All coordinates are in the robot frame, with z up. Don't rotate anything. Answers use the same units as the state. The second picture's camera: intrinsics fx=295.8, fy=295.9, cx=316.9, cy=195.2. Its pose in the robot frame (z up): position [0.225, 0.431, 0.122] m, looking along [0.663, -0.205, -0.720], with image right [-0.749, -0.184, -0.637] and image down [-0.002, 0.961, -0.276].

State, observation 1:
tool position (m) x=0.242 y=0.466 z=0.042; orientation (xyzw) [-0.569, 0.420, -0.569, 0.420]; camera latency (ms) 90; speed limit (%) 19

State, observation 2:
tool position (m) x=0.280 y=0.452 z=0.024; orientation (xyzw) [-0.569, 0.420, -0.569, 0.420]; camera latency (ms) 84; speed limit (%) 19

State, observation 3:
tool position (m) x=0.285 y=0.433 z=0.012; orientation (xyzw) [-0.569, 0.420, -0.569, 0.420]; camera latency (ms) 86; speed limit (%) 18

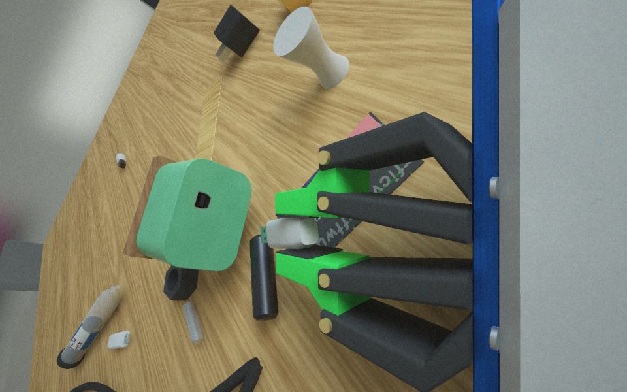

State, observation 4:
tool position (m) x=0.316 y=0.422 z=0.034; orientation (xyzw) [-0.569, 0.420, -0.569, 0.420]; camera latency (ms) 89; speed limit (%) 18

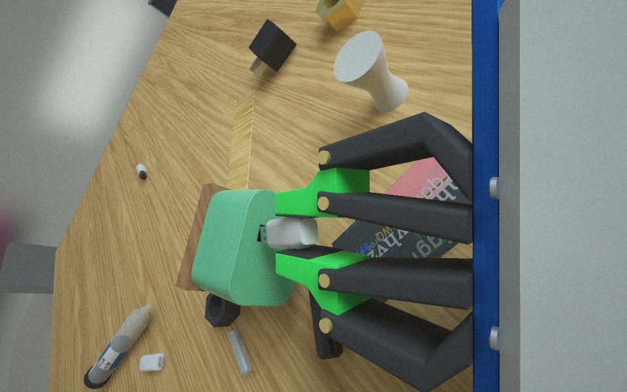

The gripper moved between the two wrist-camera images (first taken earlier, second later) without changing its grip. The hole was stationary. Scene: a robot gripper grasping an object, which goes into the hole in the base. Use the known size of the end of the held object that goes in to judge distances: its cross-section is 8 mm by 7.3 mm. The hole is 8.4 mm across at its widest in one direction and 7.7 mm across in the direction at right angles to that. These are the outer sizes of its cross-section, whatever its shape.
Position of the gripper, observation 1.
x=0.242 y=0.466 z=0.042

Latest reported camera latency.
89 ms
